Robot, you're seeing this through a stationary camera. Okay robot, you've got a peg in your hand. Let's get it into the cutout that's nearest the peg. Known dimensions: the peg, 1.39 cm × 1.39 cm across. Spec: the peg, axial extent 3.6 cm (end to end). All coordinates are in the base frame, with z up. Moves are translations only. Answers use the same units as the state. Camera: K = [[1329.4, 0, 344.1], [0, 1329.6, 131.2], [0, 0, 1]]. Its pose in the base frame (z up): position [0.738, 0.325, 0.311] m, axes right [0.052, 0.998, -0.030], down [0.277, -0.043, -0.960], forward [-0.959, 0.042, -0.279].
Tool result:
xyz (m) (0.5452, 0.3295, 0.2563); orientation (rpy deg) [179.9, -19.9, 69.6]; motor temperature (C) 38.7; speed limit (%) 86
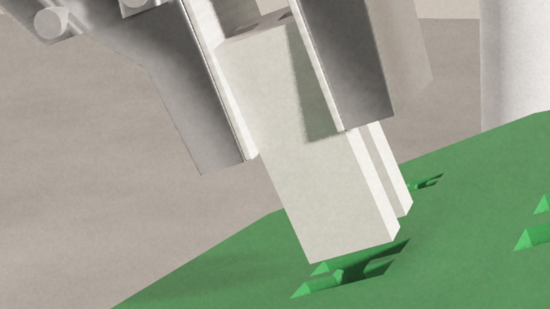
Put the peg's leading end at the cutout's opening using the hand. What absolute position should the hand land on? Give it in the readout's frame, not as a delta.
(0.5474, 0.3276, 0.2515)
